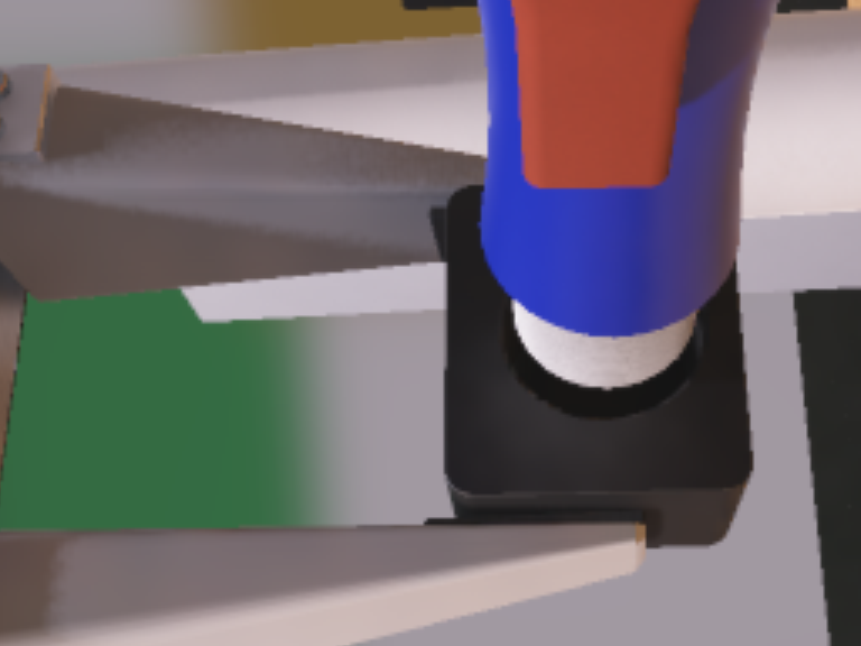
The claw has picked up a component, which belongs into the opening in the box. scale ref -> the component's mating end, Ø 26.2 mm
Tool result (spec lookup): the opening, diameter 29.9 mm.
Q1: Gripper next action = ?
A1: It's lined up and straight, so slide it straight in.
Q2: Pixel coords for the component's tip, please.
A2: (604, 310)
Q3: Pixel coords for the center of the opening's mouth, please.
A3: (603, 324)
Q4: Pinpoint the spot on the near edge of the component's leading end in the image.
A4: (599, 387)
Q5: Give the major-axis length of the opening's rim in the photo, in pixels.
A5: 202 px
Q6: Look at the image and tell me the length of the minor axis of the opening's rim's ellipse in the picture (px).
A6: 176 px
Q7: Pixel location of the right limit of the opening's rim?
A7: (704, 330)
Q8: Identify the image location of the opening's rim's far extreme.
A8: (609, 238)
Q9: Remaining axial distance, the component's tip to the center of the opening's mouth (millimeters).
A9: 4 mm
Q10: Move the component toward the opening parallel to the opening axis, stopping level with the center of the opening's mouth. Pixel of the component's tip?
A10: (603, 324)
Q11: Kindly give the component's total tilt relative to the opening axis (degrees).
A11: 0°
